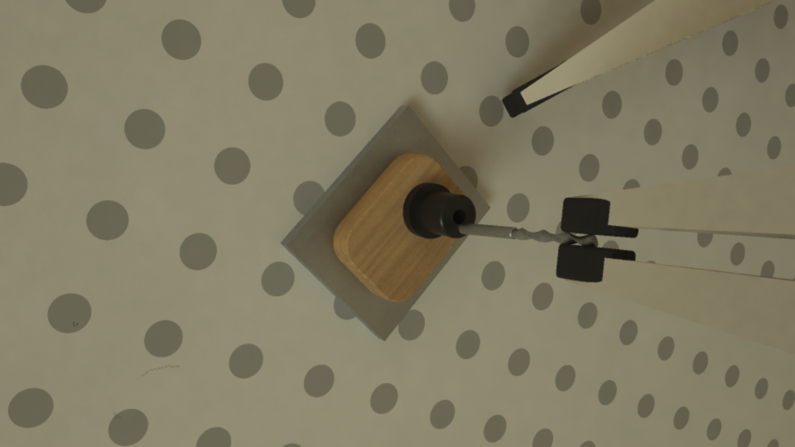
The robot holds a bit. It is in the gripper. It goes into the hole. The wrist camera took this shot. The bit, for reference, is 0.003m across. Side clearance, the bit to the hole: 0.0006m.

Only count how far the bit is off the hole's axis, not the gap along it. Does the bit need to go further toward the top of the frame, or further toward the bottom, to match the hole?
Further toward the top

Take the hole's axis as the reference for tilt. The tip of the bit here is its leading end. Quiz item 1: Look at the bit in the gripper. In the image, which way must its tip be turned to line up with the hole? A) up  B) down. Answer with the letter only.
A
